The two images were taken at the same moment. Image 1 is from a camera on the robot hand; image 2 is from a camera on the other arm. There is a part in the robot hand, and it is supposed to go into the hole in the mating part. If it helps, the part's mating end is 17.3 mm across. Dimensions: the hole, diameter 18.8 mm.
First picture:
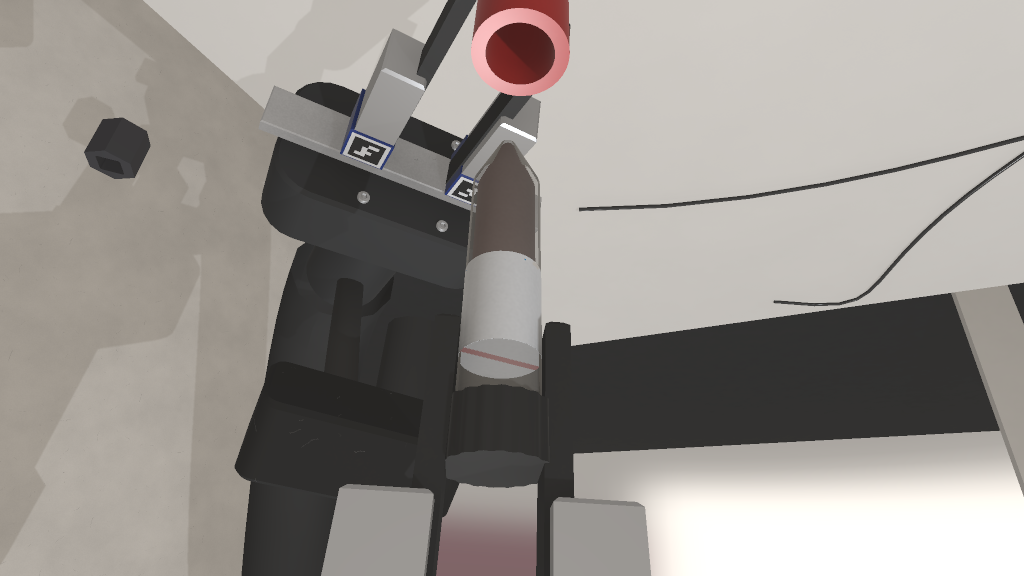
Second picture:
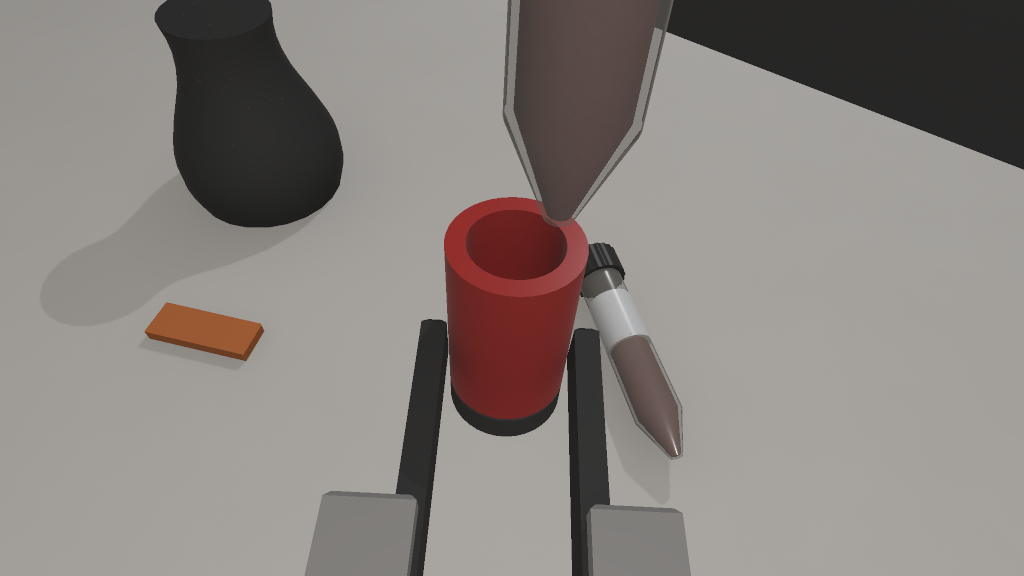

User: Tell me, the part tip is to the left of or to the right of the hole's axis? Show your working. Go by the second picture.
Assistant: Leading end at (558, 217), hole at (516, 242)
Gap along the axis ≈ 18.8 mm
Pushed straight in, it lands at (545, 303)
Its miss has a component of 35.6 px right
Scale that way ≈ 5.71 px/mm
Offset = 35.6 / 5.71 = 6.2 mm
Answer: Right
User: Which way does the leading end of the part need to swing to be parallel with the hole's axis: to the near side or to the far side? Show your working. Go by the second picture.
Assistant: If it were straight, the part would be seen about 50° from end-on
It's seen about 52° from end-on
Its rear end leans 52 - 50 = 2° to the far side, so its leading end points to the near side
Answer: Far side
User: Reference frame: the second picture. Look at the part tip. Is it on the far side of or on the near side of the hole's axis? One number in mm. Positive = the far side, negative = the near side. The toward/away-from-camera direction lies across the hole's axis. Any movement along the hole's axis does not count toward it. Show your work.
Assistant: The second picture: leading end at (558, 217), hole at (516, 242)
The first picture: leading end at (508, 146), hole at (520, 55)
Let g be the gap along the axis, d the offset away from the second picture's camera, and s the offset to the right in the second picture
s ≈ 6.2 mm
In the second picture it looks 4.0 mm out along the axis: 0.73 g + 0.68 d - 0.03 s = 4.0
In the first picture it looks 23.2 mm out along the axis: 0.57 g - 0.7 d + 0.43 s = 23.2
Solving: g = 18.8 mm, d = -14.0 mm
Answer: -14.0
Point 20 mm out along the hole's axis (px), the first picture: (517, 104)
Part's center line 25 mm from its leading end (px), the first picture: (505, 213)
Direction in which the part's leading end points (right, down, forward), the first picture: [0.02, -0.82, 0.58]
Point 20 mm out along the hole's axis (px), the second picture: (524, 150)
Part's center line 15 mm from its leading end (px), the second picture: (572, 121)
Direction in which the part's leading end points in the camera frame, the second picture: [-0.05, 0.71, 0.71]
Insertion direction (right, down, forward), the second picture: [-0.05, 0.67, 0.74]
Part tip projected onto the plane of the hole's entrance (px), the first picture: (510, 101)
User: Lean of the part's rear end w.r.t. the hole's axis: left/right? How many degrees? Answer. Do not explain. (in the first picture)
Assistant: 1° right
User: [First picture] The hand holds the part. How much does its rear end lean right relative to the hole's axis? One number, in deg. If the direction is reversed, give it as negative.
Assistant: 1
